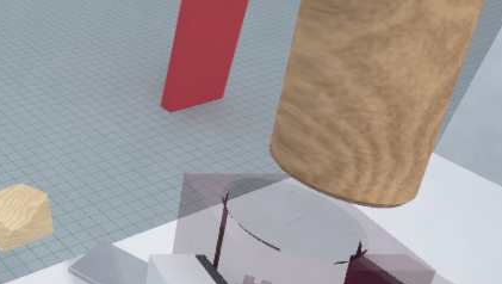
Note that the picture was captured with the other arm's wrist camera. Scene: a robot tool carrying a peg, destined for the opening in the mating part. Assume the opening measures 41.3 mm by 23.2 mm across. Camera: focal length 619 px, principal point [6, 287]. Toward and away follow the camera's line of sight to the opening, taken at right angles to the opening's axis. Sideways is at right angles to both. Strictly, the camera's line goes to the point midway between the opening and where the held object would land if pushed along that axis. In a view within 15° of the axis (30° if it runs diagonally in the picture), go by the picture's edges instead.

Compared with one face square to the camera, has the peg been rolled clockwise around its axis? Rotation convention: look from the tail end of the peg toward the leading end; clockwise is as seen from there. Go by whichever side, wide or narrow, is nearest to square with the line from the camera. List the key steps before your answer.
Across its leading end, its midline runs from [284, 171] to [385, 171]
Square to the camera, that would run from [281, 163] to [391, 179]
So it's rolled about 28° counterclockwise
Answer: No

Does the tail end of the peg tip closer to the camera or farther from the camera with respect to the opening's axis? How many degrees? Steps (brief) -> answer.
If it were straight, the peg would be seen about 73° from end-on
It's seen about 73° from end-on
Its tail end leans 73 - 73 = 0°
Answer: 0°

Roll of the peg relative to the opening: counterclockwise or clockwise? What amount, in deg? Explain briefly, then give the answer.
Across its leading end, its midline runs from [284, 171] to [385, 171]
Matched to the opening, that would run from [284, 171] to [384, 171]
So it's rolled about 1° clockwise
Answer: Clockwise, 1°

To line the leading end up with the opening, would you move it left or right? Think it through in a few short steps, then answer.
Leading end at [334, 171], opening at [289, 213]
Gap along the axis ≈ 9.3 mm
Pushed straight in, it lands at [323, 214]
Its miss has a component of 33.1 px right
Scale that way ≈ 5.24 px/mm
Offset = 33.1 / 5.24 = 6.3 mm
Answer: Left
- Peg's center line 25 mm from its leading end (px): [371, 38]
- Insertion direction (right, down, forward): [0.00, 0.87, 0.50]
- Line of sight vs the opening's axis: 69°
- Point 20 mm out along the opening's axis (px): [312, 117]
